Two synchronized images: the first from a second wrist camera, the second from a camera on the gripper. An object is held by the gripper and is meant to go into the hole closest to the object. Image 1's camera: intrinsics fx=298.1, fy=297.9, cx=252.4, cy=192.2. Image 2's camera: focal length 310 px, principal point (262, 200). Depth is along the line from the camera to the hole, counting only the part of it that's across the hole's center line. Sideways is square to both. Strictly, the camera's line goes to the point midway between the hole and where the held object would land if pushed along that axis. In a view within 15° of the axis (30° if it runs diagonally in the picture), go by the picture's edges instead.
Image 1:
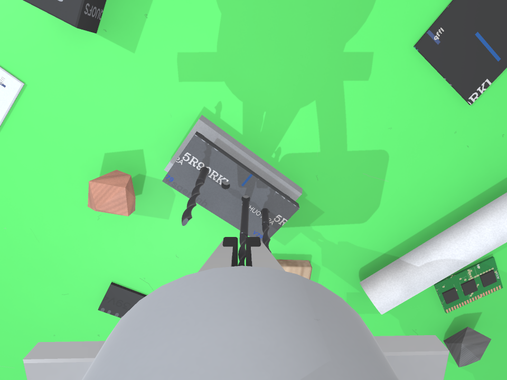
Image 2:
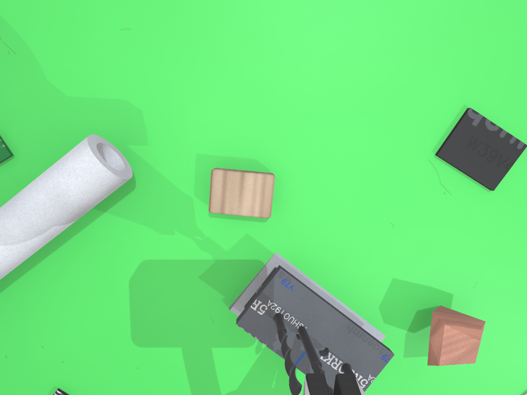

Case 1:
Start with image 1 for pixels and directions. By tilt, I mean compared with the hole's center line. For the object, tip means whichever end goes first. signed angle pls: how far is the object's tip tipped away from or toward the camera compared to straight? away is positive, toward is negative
-2.1°

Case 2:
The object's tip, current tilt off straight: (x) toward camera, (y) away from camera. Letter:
x

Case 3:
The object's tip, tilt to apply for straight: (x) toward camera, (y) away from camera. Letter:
y

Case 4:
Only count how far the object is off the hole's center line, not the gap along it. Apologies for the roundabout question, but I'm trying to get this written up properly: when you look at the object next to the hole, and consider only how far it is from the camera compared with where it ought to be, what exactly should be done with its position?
Move it closer to the camera

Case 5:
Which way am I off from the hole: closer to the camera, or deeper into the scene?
Deeper into the scene.

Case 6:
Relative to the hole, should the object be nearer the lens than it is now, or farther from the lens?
Nearer
